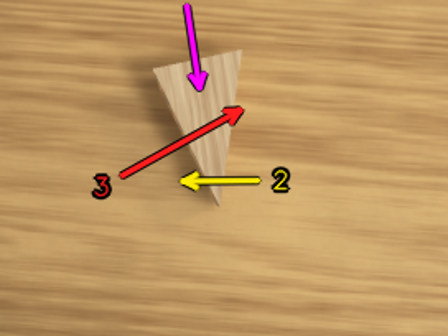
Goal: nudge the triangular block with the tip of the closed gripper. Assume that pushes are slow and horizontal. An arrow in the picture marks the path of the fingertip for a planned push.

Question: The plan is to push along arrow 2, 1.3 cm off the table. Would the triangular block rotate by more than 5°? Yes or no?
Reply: Yes
